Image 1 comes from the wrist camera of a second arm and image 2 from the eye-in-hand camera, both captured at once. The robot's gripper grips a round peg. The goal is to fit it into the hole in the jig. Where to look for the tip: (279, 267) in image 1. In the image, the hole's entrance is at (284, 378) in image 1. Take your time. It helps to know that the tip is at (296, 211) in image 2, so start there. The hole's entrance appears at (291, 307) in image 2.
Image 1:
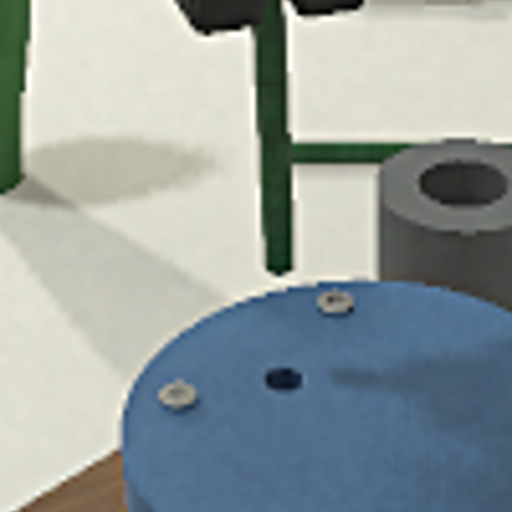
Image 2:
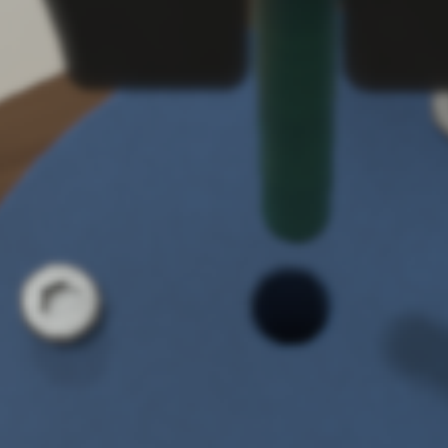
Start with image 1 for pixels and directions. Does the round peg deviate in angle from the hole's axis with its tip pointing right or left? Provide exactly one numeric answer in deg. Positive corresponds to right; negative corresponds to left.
0
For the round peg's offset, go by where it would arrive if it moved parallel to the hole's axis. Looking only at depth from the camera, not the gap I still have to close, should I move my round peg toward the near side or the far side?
Toward the near side.
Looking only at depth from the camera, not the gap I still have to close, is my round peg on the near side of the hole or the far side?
It's on the far side.
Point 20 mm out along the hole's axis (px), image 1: (279, 261)
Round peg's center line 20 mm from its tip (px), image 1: (274, 141)
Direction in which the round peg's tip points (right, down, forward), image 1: [0.08, 0.73, 0.68]
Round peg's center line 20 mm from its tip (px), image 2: (296, 104)
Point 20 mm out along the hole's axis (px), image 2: (291, 222)
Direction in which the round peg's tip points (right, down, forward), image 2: [0.02, 0.38, 0.93]
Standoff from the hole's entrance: 18 mm
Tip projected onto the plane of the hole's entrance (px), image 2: (296, 289)
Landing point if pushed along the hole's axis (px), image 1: (283, 373)
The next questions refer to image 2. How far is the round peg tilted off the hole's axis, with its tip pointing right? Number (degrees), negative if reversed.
0
